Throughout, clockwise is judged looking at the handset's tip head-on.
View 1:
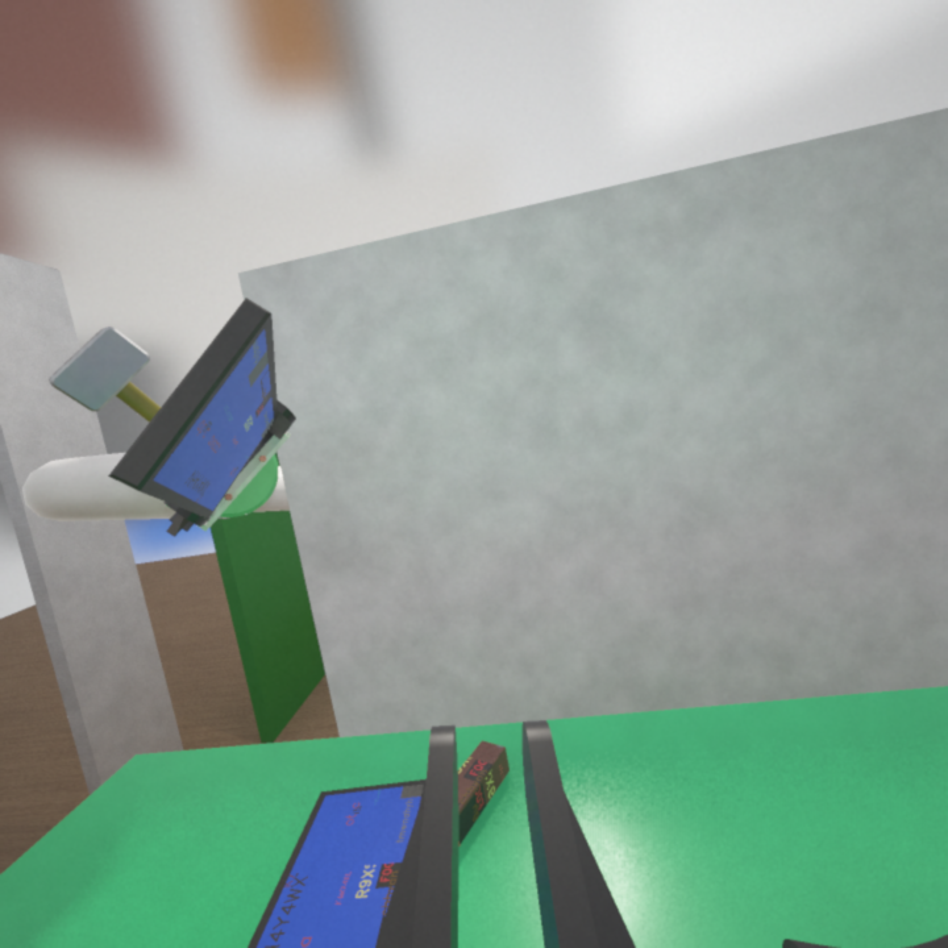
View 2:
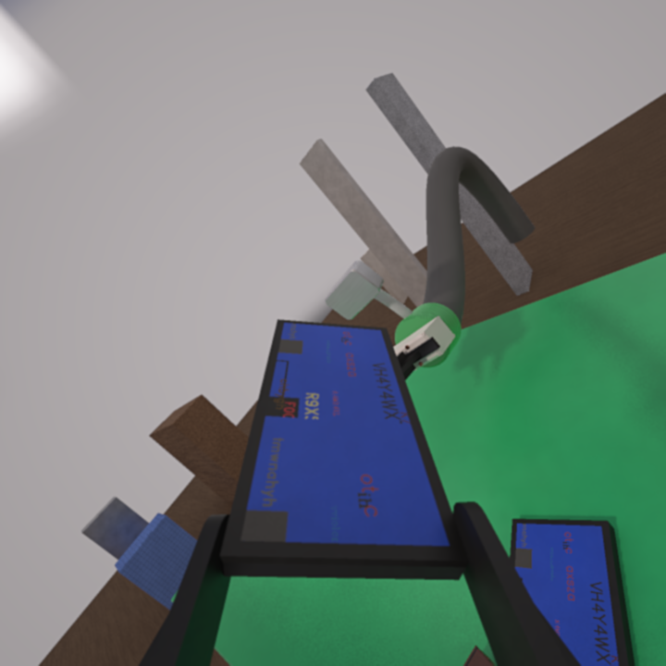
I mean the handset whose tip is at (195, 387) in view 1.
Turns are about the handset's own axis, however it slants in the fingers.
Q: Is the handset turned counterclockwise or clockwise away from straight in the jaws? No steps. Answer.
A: counterclockwise
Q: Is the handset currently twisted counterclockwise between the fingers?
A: yes
